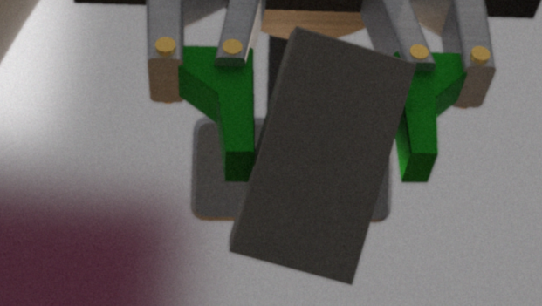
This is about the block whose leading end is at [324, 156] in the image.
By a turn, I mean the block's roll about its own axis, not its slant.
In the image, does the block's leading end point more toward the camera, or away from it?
toward
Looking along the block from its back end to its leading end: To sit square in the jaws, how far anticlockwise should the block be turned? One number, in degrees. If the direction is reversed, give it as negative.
-15.6
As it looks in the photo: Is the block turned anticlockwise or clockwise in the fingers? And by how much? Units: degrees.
15.6 degrees clockwise
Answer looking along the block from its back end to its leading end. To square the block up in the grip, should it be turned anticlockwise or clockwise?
clockwise
